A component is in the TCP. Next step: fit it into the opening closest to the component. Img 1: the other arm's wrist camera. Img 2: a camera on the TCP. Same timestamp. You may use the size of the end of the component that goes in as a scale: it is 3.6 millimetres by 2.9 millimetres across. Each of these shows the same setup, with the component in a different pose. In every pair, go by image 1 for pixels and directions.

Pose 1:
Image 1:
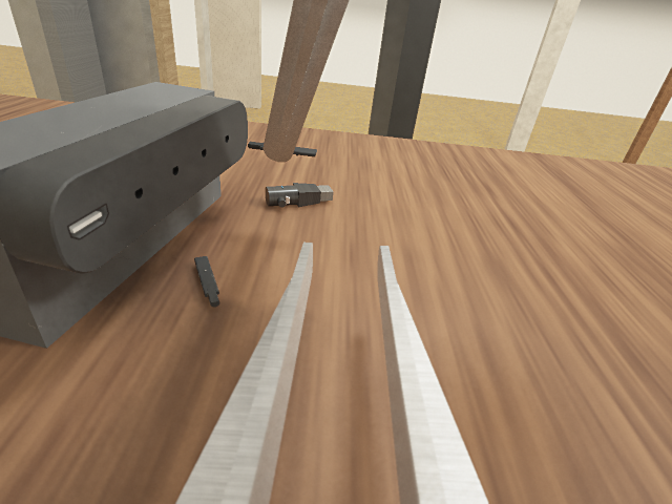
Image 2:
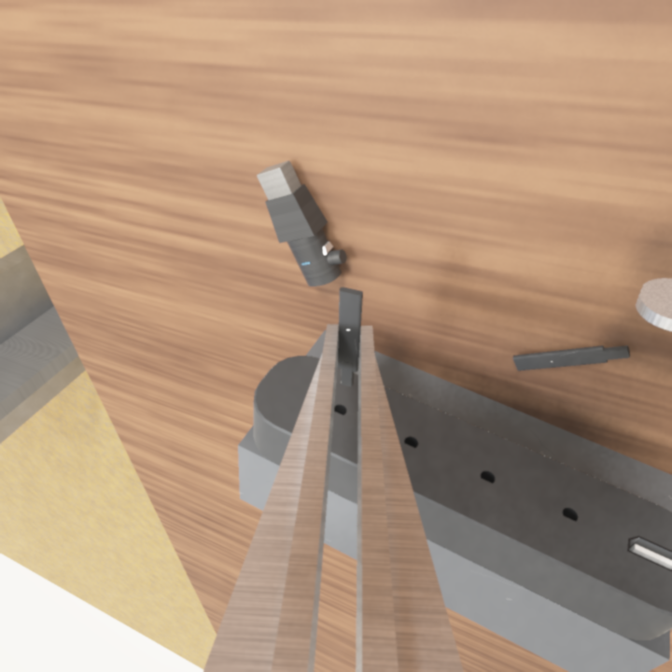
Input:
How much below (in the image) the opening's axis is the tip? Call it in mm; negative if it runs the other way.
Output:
1.1
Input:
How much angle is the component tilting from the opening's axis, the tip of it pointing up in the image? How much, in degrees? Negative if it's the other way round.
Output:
-2
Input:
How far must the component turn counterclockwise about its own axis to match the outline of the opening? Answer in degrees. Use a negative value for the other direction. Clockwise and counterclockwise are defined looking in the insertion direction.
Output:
-7
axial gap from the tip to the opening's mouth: 11.5 mm

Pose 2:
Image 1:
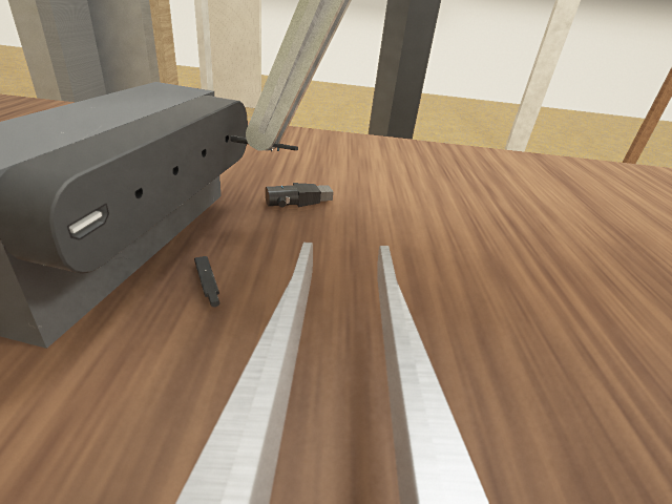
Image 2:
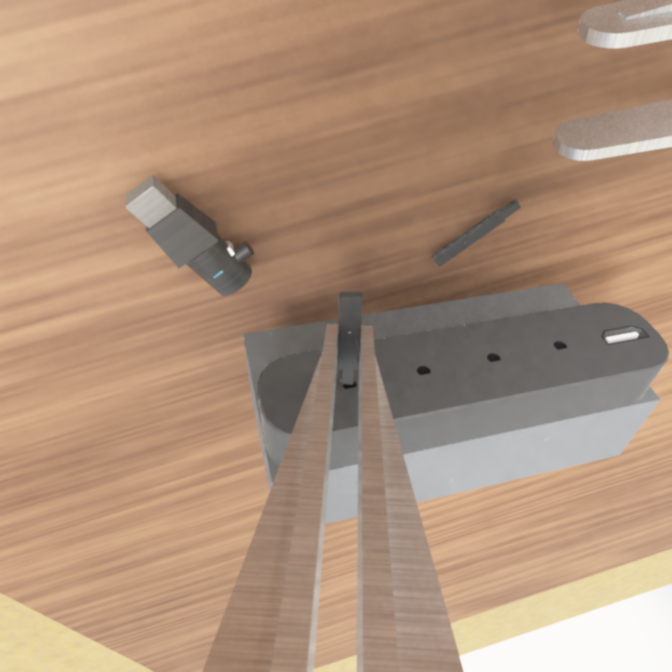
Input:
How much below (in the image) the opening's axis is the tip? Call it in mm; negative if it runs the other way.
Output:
-0.7
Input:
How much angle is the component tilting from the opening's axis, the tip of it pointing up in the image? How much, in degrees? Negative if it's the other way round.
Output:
0
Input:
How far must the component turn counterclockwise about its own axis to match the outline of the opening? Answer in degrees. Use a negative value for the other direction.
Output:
15
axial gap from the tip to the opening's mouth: 2.1 mm
